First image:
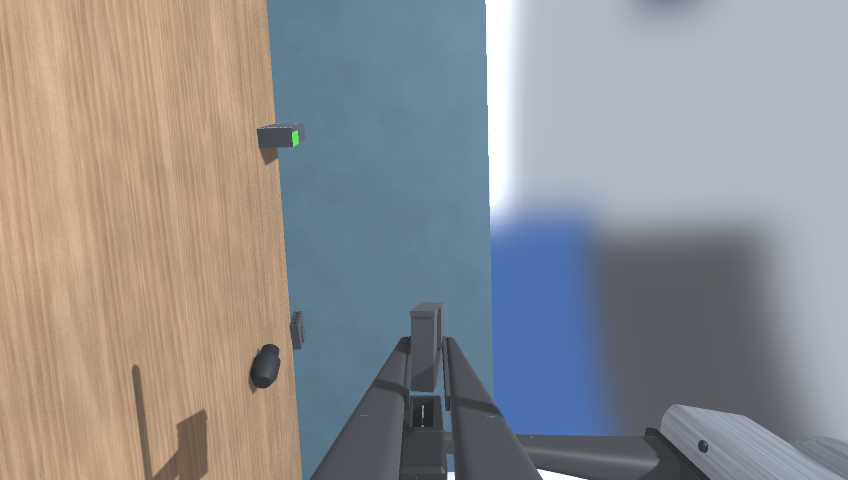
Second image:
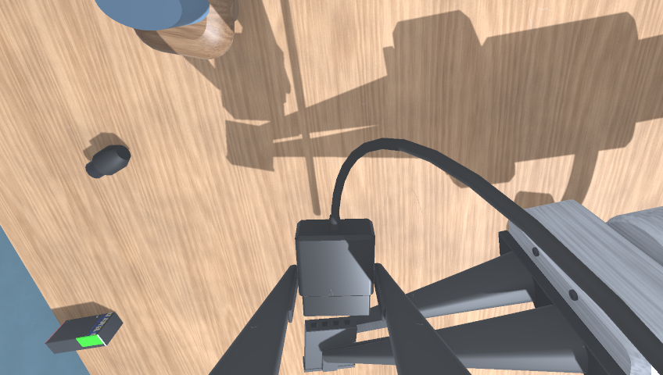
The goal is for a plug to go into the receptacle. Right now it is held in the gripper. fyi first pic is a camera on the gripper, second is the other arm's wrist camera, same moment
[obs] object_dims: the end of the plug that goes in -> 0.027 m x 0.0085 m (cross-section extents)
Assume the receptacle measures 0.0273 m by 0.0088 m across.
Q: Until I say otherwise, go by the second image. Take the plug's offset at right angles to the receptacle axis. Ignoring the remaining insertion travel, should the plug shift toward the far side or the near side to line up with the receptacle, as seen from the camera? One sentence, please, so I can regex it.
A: It should shift toward the far side.

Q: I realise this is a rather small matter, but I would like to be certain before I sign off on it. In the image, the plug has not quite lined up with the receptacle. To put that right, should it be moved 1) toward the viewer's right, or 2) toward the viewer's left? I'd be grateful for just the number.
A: 1

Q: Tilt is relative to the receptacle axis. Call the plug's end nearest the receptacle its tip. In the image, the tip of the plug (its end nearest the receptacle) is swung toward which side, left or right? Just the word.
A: right

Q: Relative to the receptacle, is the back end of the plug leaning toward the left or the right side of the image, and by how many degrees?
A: Toward the left side, 4 degrees
